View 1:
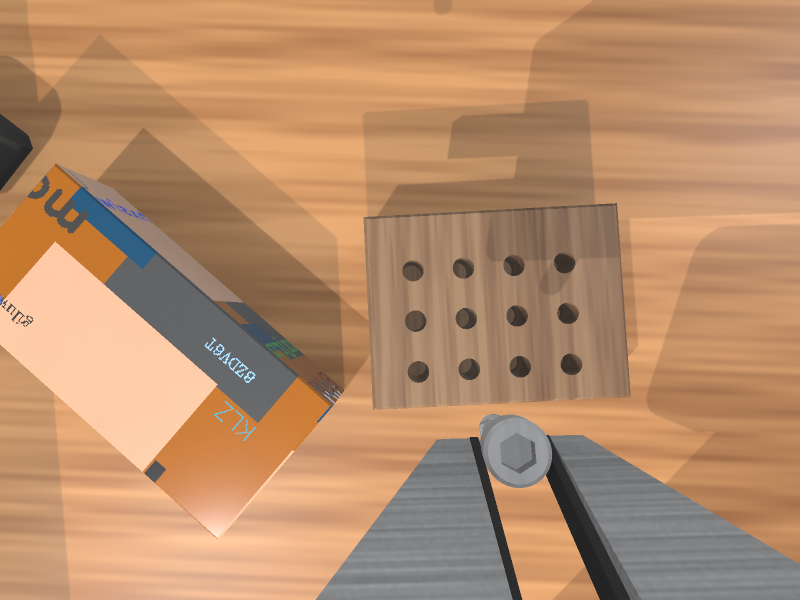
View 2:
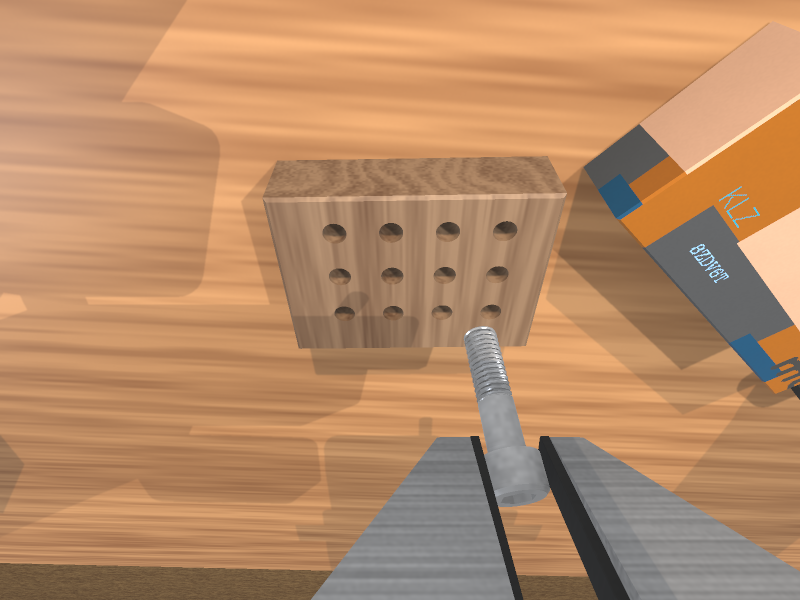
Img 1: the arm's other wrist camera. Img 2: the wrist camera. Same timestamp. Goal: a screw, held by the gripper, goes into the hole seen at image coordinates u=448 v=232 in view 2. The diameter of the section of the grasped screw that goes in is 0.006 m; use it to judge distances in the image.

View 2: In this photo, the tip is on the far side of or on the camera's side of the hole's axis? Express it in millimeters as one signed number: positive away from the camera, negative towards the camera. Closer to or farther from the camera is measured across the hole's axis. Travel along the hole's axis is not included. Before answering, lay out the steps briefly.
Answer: Tip at (479, 334), hole at (448, 232)
Gap along the axis ≈ 41.5 mm
Pushed straight in, it lands at (456, 210)
Its miss has a component of 20.0 px towards the camera
Scale that way ≈ 3.31 px/mm
Offset = 20.0 / 3.31 = 6.0 mm
So: -6.0

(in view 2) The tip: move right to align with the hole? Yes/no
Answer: No

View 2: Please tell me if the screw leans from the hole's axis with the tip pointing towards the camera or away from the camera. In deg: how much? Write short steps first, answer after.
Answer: If it were straight, the screw would be seen about 49° from end-on
It's seen about 57° from end-on
Its rear end leans 57 - 49 = 8° away from the camera, so its tip points towards the camera
So: Towards, 8 deg

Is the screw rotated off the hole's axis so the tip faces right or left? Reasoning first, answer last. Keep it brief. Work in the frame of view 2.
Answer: Tip at (479, 334)
20 mm back along its center line: (505, 442)
If it were straight, that would be at (497, 434)
The difference has a component of 6.3 px right
At about 6.71 px/mm, that's 6.3 / 6.71 = 0.9 mm
Its rear end leans asin(0.9 / 20) = 3° that way, so its tip points left
So: Left

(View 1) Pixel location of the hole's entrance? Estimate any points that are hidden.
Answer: (469, 369)

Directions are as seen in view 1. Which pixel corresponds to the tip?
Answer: (493, 428)

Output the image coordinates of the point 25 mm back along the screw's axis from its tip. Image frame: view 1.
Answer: (514, 449)

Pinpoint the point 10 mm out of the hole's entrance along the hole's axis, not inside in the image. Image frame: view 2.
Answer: (451, 256)

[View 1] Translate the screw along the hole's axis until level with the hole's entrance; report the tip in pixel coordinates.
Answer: (464, 392)

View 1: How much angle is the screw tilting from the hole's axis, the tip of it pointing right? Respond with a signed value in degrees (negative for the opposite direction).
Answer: +5

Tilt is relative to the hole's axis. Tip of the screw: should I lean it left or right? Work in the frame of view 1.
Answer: Left.
